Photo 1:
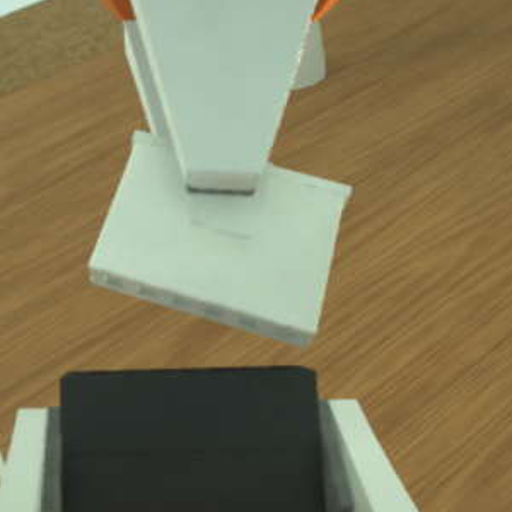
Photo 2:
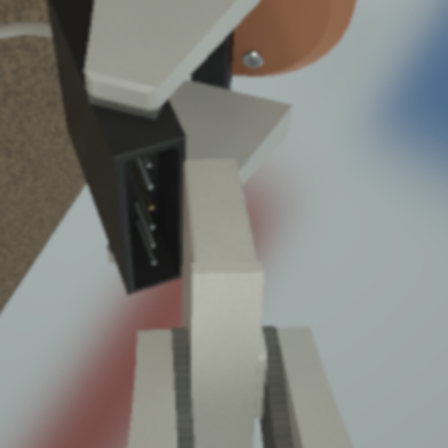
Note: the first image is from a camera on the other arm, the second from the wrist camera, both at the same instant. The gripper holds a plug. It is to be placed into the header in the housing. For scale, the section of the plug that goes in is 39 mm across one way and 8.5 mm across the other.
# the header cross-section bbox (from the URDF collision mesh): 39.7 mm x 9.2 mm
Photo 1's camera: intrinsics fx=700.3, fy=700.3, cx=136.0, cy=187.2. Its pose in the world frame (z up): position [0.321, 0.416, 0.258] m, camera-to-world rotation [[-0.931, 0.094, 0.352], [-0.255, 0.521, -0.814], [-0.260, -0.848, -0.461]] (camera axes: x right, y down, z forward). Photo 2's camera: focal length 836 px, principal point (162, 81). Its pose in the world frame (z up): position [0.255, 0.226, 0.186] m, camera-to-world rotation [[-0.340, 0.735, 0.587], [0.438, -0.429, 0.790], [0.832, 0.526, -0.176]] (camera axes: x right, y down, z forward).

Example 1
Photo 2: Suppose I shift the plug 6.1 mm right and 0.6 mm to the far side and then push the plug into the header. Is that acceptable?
No. That move goes the wrong way. Tilt the plug's tail end 12° right and 24° to the far side, pivoting on its leading end. Roll it 5° counterclockwise, as seen from its tail end. Shift the plug 6.1 mm left and 0.6 mm to the far side. Then push it straight in.

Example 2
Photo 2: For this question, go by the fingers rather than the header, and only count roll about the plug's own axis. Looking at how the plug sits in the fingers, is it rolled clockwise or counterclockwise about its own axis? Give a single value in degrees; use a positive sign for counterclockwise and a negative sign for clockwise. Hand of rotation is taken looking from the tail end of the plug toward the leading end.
0
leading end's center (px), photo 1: (197, 307)
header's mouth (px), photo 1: (185, 370)
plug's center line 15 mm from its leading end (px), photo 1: (219, 231)
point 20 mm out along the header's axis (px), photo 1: (180, 255)
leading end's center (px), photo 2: (208, 257)
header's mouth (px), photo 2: (154, 224)
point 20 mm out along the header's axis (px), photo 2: (195, 323)
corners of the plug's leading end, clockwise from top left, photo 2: (183, 158), (237, 157), (229, 345), (182, 346)
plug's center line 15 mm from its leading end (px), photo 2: (215, 321)
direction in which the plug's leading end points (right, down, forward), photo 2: [-0.03, -0.45, 0.89]
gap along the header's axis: 10.5 mm
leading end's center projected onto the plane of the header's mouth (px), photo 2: (185, 208)
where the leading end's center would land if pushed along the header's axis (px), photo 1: (199, 372)

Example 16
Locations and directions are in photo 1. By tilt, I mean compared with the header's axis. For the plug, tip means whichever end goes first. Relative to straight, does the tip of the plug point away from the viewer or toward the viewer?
toward

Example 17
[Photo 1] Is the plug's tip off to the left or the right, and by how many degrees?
The left, 18°

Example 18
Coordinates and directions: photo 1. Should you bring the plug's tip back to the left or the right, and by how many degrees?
The right, 18°
